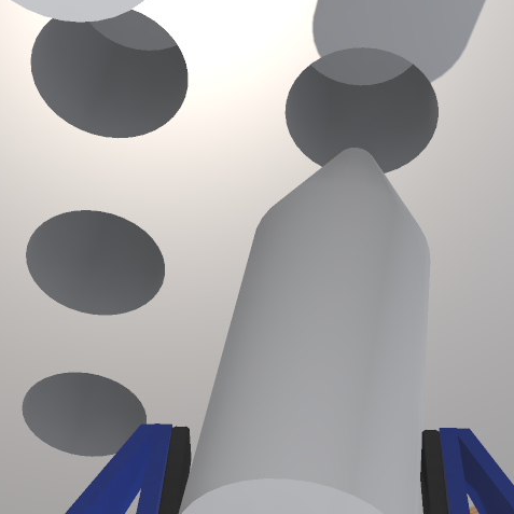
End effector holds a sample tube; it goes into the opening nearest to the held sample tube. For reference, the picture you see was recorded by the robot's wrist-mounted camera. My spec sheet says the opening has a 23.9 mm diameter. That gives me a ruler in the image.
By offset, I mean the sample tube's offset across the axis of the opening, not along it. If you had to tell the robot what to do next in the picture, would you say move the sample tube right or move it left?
I'd say move it right.
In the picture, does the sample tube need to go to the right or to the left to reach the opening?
It needs to go to the right.
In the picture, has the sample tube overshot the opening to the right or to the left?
It has overshot to the left.
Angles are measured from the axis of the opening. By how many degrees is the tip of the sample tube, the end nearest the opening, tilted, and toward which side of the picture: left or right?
5° to the right
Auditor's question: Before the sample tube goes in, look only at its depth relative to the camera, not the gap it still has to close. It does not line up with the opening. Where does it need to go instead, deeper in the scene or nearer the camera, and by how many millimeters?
Deeper in the scene, 1.7 mm
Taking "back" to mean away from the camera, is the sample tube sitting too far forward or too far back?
too far forward
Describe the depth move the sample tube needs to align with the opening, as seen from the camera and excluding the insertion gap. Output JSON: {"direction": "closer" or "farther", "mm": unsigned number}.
{"direction": "farther", "mm": 1.7}
